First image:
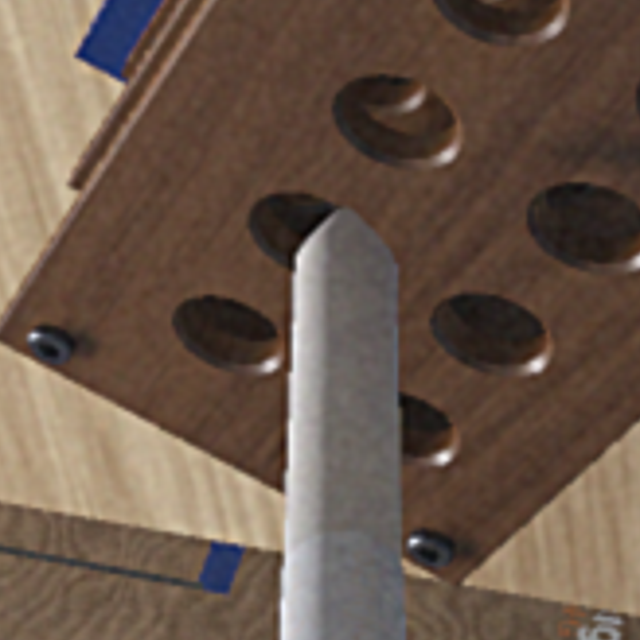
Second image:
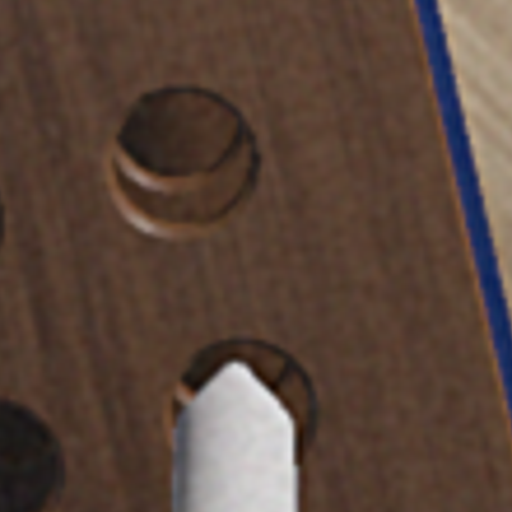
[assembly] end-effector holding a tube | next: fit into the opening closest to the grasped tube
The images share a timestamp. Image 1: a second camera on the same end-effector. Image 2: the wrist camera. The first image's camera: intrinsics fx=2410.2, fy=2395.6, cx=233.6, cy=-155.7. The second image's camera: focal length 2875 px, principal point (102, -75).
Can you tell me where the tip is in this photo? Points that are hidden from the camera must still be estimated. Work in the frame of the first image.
(345, 217)

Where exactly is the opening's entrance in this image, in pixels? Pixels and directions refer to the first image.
(397, 122)

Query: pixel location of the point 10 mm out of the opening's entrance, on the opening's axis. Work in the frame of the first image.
(365, 208)

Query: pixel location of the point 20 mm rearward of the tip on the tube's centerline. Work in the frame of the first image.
(344, 365)

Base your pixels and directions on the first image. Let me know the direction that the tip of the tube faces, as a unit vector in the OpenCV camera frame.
[0.05, -0.43, 0.90]

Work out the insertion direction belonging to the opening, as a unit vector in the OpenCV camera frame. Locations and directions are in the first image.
[0.31, -0.62, 0.72]

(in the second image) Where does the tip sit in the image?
(234, 376)

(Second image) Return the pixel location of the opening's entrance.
(241, 414)

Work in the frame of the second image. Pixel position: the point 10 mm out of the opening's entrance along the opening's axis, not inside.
(247, 448)

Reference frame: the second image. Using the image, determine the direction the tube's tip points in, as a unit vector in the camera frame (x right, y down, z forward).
[0.05, -0.43, 0.90]

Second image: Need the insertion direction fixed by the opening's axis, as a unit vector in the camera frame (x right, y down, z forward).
[0.00, -0.07, 1.00]

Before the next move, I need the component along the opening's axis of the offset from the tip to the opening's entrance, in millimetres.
8.0

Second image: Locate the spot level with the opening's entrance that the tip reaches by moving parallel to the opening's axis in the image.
(230, 351)

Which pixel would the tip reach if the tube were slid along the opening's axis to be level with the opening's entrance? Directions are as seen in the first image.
(371, 150)

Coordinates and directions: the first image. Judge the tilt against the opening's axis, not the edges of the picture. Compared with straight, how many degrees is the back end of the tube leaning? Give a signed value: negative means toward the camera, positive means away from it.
-18°

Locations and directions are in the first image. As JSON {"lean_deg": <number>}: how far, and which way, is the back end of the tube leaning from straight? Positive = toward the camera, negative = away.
{"lean_deg": 18}

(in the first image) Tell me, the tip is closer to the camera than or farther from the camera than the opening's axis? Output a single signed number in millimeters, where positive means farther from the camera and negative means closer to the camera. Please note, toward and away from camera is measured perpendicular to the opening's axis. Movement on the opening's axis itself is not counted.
+4.5

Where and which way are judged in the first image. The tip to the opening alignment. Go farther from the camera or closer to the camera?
Closer

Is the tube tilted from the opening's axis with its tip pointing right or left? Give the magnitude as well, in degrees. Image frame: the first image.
11° left

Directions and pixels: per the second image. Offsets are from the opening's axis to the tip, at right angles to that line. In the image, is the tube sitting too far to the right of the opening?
No

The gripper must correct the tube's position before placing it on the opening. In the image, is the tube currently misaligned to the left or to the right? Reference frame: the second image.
To the left
